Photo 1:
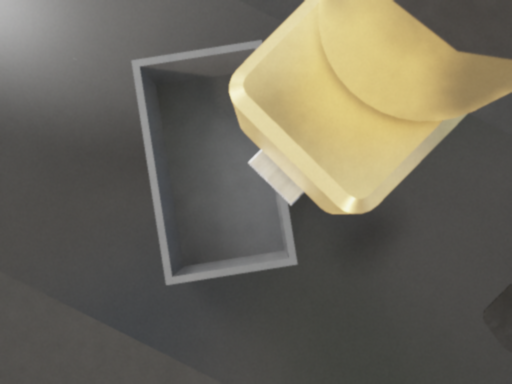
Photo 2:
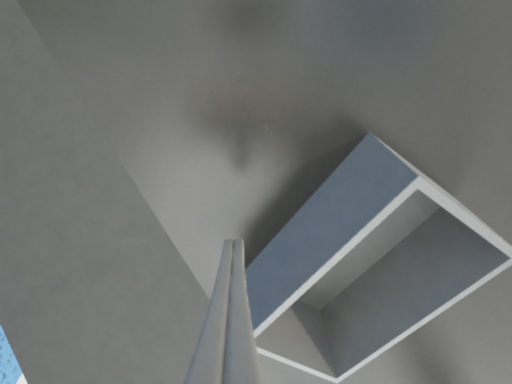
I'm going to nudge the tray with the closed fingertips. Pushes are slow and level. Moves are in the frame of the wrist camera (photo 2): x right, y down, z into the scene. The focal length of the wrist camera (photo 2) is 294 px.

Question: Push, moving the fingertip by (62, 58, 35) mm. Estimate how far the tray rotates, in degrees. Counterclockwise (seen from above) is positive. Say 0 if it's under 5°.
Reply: 40

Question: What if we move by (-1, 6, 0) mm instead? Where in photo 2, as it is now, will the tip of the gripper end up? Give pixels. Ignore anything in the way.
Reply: (231, 258)

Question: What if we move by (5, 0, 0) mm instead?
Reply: (245, 245)
